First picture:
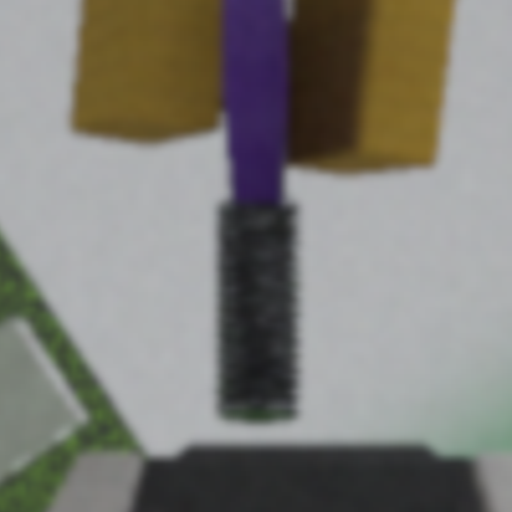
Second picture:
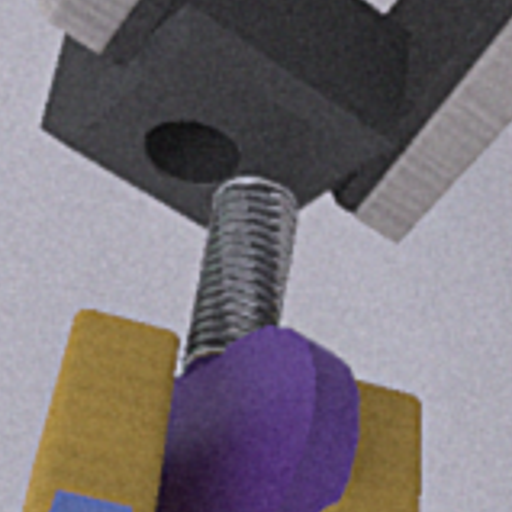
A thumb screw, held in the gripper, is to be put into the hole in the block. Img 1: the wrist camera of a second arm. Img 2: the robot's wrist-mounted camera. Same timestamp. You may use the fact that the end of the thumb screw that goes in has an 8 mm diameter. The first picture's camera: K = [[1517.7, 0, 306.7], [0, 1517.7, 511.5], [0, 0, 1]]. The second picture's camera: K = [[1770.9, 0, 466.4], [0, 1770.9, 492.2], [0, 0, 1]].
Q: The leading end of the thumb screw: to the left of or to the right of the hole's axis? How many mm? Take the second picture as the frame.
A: 6.6 mm right
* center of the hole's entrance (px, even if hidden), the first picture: (320, 466)
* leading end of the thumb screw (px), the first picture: (257, 416)
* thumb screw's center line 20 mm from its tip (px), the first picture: (258, 200)
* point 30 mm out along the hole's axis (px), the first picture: (320, 150)
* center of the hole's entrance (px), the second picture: (192, 154)
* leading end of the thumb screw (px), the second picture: (257, 201)
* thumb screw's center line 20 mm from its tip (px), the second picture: (224, 383)
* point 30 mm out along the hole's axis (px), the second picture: (135, 429)
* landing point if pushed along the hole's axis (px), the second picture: (263, 168)
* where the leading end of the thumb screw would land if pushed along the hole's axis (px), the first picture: (257, 460)
